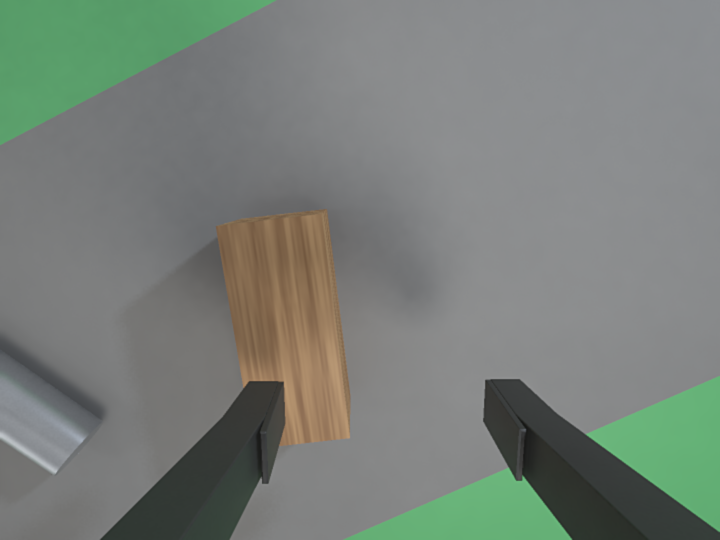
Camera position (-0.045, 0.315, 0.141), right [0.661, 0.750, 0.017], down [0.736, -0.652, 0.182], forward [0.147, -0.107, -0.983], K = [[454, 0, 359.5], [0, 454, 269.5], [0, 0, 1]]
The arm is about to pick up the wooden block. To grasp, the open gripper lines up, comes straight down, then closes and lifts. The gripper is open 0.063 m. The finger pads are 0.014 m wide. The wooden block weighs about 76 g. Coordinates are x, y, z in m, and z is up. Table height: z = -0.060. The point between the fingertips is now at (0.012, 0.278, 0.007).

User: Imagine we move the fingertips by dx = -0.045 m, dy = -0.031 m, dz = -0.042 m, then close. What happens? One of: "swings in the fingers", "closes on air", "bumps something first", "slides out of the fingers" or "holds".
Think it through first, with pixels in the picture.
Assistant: Open fingertips: (166, 324) and (324, 322)
Their height above the table: 0.025 m
Way in: a finger hits the wooden block at (325, 314).
Answer: bumps something first
